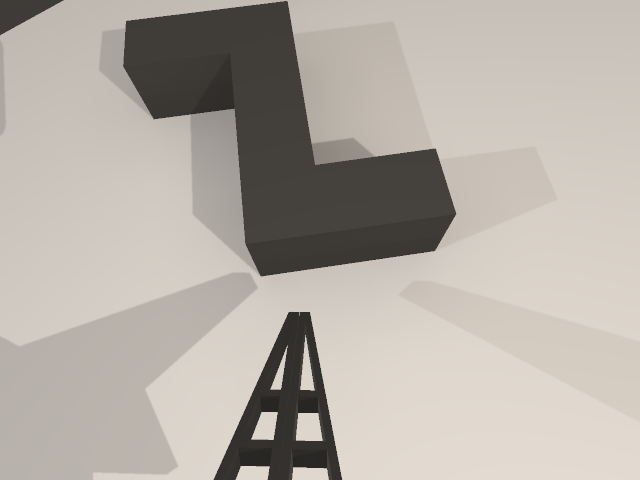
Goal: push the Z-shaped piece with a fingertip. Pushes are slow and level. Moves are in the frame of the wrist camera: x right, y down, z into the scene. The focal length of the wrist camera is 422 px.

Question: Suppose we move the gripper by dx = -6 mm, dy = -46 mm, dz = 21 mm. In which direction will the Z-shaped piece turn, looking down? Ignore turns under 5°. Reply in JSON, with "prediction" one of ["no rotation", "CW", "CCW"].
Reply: {"prediction": "no rotation"}
